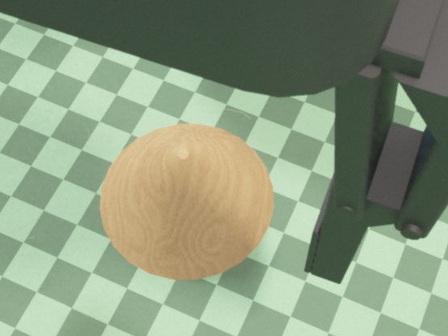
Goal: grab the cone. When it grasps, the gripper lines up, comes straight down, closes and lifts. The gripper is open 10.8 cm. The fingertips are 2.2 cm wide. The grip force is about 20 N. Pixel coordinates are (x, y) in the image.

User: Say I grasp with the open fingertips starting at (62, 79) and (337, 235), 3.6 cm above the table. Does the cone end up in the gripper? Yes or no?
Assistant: No
